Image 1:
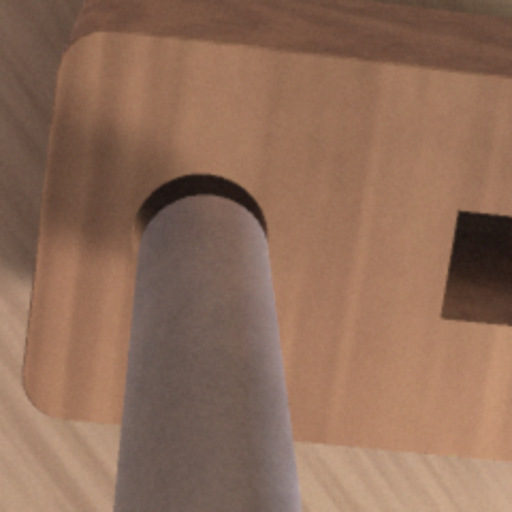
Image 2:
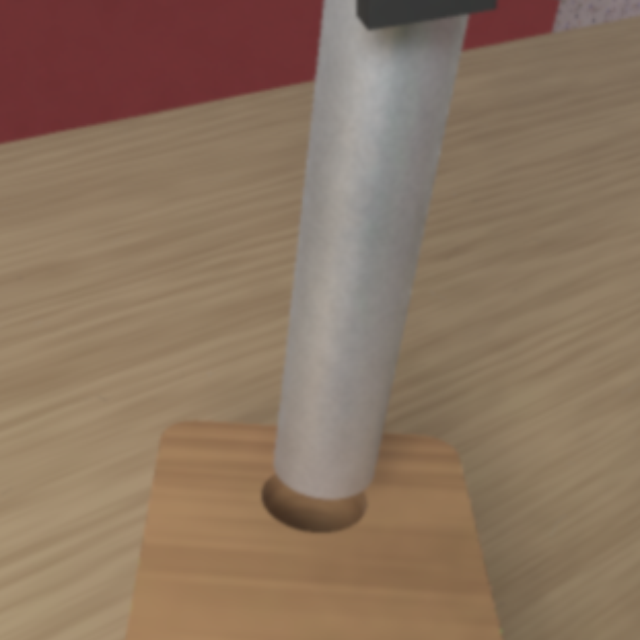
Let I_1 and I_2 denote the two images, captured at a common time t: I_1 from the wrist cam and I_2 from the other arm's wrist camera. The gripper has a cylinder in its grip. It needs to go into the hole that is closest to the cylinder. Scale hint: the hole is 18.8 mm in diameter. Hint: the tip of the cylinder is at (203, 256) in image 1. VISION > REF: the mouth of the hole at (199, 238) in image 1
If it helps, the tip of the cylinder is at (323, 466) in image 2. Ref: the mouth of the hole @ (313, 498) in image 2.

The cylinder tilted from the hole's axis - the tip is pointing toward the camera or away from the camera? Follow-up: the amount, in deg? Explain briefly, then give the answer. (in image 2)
Tip at (323, 466)
50 mm back along its center line: (369, 176)
If it were straight, that would be at (368, 174)
The difference has a component of 2.5 px toward the camera
At about 2.68 px/mm, that's 2.5 / 2.68 = 0.9 mm
Its tail end leans asin(0.9 / 50) = 1° that way, so its tip points away from the camera
Answer: Away, 1 degree
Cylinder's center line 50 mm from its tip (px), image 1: (207, 486)
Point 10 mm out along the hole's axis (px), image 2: (320, 452)
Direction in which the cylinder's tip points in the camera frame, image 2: [-0.03, 0.74, 0.67]
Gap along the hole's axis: 7.5 mm
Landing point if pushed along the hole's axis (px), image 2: (318, 500)
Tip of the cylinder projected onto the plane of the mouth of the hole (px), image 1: (204, 233)
